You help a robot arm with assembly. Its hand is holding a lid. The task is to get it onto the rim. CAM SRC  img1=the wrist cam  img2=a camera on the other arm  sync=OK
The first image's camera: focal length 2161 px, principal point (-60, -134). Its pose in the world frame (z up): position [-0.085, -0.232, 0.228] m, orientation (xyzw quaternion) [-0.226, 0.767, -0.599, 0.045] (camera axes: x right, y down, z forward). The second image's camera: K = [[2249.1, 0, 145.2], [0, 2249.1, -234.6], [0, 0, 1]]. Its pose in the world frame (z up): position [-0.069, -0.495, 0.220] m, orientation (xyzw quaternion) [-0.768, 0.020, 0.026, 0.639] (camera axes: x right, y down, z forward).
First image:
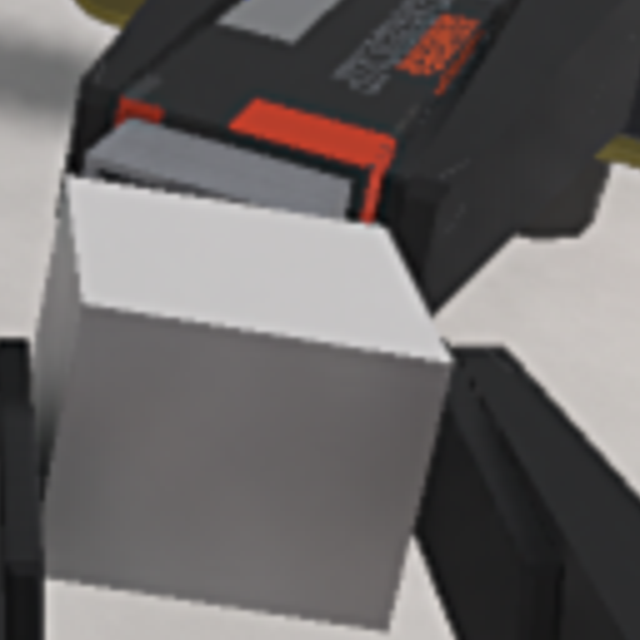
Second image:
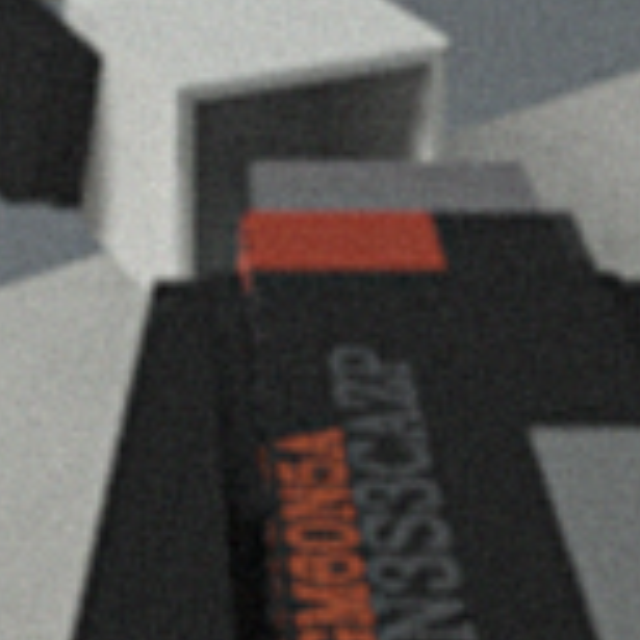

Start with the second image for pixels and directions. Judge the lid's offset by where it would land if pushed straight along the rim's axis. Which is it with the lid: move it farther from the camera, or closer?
Move it farther from the camera, 2 mm.
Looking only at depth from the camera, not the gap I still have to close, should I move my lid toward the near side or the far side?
Toward the far side.
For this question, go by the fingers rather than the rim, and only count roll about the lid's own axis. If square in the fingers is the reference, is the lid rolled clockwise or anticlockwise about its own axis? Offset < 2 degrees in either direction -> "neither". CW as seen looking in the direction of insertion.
clockwise
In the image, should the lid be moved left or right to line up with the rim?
Right
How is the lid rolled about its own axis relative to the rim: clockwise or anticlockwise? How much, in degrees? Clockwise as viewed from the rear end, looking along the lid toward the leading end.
clockwise, 1 degree
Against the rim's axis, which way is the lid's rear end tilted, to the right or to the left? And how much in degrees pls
left, 22 degrees
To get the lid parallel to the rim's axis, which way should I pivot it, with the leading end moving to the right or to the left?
left
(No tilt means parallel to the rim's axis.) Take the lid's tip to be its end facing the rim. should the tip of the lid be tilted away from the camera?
no
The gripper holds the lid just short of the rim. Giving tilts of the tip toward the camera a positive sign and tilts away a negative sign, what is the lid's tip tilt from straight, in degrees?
-6°
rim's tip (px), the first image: (183, 274)
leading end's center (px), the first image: (199, 320)
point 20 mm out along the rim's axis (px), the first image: (84, 384)
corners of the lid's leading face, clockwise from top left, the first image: (65, 174), (383, 226), (329, 462), (19, 412)
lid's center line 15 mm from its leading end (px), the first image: (228, 432)
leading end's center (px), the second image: (314, 179)
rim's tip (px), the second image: (384, 259)
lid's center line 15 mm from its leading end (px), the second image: (218, 100)
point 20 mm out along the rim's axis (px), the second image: (355, 138)
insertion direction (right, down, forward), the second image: [0.00, 0.21, -0.98]
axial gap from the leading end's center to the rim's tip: 9 mm
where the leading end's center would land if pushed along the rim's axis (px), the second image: (325, 238)
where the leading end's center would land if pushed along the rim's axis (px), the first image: (239, 271)
